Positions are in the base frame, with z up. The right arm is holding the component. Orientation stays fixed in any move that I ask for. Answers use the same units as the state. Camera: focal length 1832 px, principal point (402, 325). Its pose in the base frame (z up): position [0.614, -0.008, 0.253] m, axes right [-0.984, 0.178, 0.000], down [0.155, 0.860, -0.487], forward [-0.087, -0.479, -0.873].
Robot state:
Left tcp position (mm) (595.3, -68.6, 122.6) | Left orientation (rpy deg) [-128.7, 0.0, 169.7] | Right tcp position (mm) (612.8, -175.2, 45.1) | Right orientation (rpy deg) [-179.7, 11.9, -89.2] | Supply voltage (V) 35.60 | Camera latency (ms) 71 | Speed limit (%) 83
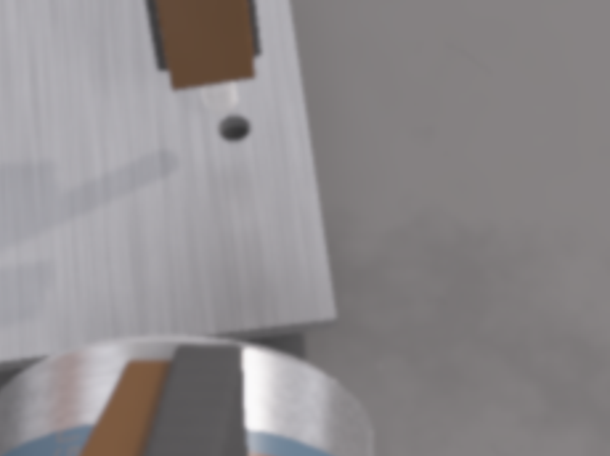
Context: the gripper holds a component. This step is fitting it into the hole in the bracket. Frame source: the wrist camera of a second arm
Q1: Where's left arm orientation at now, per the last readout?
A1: [-128.7, 0.0, 169.7]
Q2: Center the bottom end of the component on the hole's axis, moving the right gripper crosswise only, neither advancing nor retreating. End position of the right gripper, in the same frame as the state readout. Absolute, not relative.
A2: (611.2, -177.4, 45.1)
